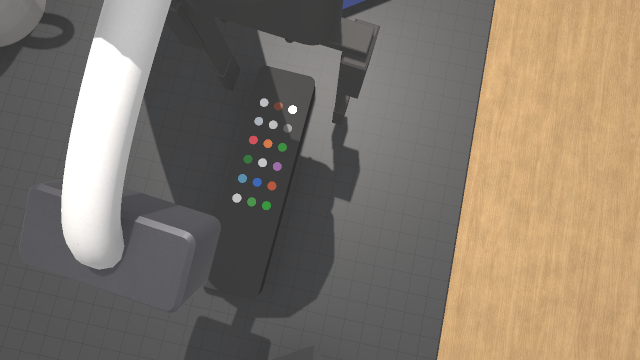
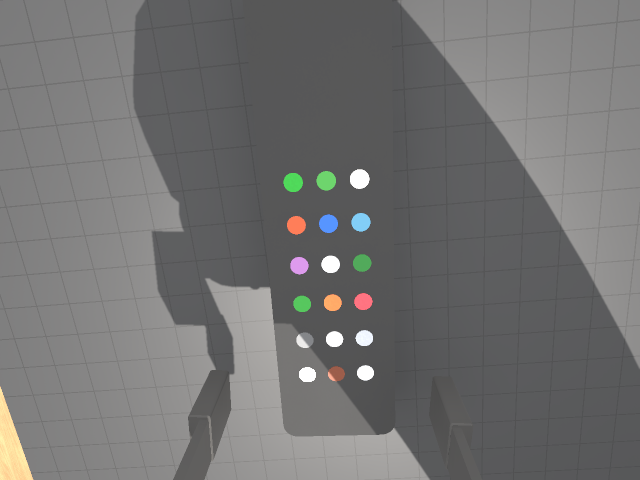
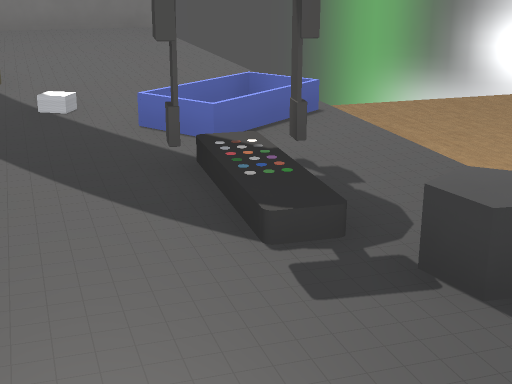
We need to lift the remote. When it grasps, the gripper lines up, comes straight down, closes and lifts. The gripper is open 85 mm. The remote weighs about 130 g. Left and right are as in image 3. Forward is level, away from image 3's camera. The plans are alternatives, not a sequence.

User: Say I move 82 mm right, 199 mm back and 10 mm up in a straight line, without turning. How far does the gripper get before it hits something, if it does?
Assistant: About 178 mm

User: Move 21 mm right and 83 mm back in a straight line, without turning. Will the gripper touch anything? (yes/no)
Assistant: no

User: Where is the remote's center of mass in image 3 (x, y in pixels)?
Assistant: [259, 177]

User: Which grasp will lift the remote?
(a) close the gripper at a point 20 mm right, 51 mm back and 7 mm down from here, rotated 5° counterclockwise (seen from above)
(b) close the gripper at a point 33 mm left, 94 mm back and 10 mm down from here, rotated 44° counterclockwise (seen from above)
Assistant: (a)

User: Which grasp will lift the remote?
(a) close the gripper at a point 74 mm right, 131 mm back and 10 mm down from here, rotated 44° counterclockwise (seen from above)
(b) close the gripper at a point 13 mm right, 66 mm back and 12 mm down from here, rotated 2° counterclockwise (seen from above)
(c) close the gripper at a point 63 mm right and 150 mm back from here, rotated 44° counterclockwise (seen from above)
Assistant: (b)

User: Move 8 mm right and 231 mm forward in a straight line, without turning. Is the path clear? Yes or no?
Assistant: No
